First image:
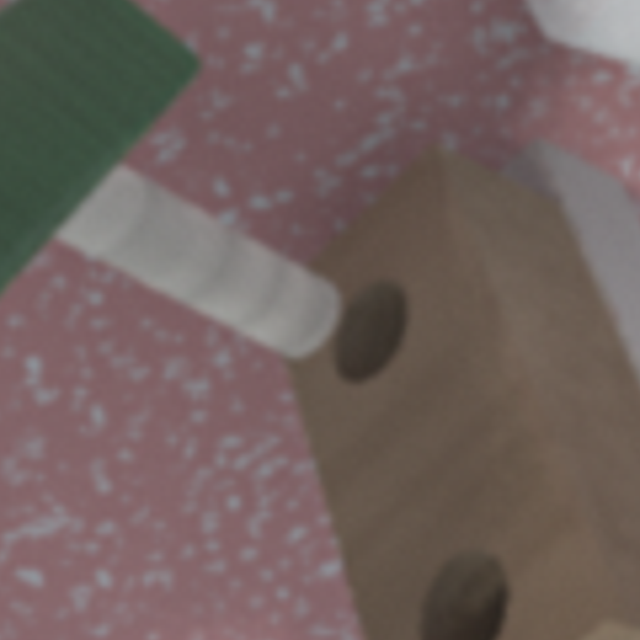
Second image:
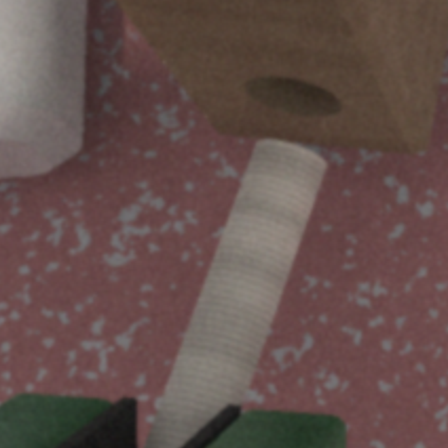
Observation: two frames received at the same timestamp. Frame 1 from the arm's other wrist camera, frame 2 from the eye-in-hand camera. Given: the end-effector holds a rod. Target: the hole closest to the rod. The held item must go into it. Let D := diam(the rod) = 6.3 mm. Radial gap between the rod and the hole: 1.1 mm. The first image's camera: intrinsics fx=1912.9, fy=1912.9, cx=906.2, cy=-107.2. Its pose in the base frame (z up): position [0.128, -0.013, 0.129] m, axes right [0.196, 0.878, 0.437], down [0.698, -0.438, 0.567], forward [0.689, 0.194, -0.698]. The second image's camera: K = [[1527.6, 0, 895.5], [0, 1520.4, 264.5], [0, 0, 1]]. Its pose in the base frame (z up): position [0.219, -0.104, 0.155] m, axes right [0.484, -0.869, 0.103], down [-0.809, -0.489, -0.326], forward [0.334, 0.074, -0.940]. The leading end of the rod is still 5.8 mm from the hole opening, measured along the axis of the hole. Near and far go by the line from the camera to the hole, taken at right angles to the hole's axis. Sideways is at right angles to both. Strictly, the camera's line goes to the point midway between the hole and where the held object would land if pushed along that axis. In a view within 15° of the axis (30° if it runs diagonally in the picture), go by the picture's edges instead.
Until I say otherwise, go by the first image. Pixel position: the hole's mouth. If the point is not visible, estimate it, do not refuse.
[370, 330]
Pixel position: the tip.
[307, 318]
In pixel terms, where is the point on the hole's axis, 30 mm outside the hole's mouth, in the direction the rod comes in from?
[52, 208]
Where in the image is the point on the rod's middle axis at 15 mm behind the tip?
[168, 243]
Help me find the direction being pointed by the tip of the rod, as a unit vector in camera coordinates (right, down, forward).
[0.46, 0.53, 0.71]
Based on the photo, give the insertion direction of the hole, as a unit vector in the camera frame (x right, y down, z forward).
[0.55, 0.45, 0.71]
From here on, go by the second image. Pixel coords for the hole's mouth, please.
[293, 97]
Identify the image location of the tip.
[291, 154]
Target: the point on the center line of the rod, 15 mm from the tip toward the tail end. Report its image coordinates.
[237, 305]
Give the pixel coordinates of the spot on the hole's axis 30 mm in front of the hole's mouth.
[223, 408]
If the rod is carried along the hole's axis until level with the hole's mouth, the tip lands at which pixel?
[304, 98]
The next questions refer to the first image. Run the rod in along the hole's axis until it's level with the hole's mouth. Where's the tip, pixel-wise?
[362, 339]
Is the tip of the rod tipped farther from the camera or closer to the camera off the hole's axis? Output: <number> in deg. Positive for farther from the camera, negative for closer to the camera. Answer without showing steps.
3.8
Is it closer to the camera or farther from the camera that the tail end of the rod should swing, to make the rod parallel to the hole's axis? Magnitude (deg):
3.8° farther
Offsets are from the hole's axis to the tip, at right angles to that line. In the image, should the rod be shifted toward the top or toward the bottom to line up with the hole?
Toward the top
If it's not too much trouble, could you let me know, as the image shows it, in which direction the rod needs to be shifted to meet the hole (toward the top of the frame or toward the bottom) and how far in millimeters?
Toward the top of the frame, 0.9 mm
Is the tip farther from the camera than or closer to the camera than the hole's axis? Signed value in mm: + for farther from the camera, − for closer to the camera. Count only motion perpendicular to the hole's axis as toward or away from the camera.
0.5
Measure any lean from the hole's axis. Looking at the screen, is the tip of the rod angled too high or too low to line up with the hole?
Too low
